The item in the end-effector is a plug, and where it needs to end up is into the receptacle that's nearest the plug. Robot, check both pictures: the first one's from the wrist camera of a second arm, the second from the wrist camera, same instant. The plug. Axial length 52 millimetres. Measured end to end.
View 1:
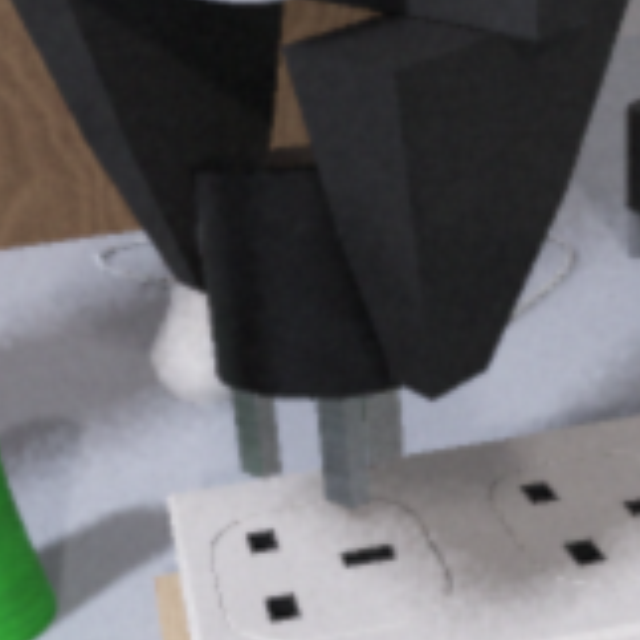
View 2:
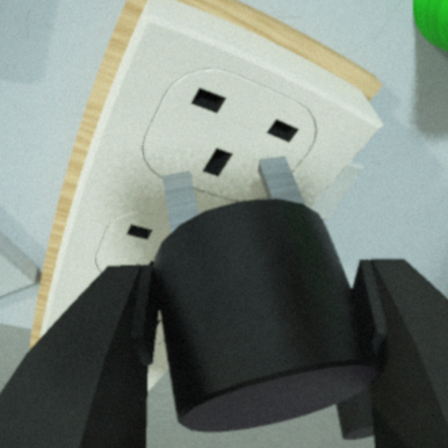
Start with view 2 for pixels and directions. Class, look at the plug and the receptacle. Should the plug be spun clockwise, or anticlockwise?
clockwise

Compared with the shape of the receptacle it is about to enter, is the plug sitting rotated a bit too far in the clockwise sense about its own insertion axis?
No

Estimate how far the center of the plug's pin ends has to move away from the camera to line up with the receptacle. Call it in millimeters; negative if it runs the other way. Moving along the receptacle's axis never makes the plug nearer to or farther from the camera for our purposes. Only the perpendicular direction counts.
-4.1

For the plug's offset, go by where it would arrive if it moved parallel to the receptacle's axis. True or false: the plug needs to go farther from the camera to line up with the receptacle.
False

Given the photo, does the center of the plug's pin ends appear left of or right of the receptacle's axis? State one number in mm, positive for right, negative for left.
-2.9

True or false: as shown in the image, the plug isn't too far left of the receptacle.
False

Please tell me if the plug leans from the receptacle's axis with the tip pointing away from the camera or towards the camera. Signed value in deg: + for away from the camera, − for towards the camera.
-6

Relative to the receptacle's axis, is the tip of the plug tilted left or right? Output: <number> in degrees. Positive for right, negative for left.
-6

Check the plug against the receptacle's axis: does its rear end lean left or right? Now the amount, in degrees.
right, 6 degrees

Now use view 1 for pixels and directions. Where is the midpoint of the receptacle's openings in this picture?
(326, 563)

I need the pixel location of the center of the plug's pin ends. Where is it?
(346, 471)

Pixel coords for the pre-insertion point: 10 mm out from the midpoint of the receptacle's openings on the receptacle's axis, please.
(320, 512)

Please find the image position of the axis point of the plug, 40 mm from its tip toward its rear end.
(325, 232)

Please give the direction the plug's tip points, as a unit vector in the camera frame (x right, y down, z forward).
[0.09, 0.95, 0.29]

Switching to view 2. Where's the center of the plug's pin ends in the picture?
(225, 196)

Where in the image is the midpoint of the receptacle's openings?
(229, 142)

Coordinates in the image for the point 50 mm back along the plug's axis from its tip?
(277, 393)

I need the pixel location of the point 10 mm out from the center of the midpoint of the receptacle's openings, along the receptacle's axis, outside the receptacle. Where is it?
(233, 165)

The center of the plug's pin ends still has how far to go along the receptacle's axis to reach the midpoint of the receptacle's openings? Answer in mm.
17.0 mm

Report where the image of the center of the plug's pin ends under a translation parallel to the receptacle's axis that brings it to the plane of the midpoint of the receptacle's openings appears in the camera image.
(220, 155)

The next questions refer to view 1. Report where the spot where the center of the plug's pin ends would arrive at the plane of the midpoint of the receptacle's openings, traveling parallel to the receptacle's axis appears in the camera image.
(354, 558)

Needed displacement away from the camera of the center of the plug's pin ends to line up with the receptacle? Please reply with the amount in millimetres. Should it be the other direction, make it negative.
-0.6
